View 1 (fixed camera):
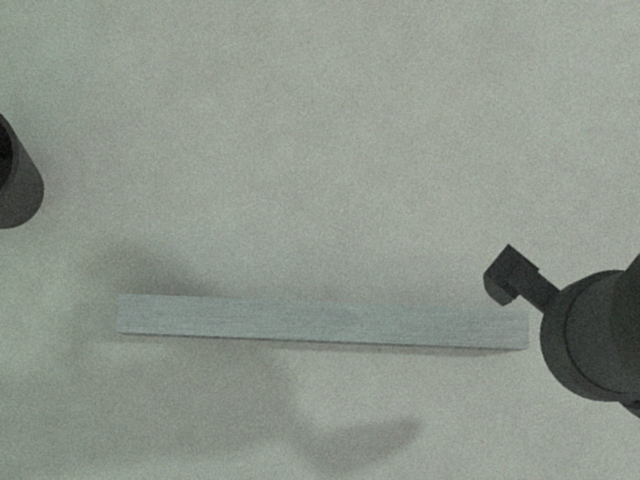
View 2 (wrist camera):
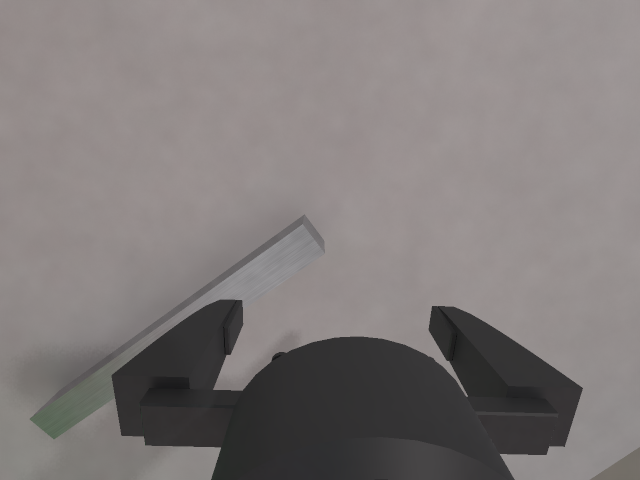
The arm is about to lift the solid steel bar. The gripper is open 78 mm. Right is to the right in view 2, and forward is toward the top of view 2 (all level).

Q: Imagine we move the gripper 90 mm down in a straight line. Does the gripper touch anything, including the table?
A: Yes
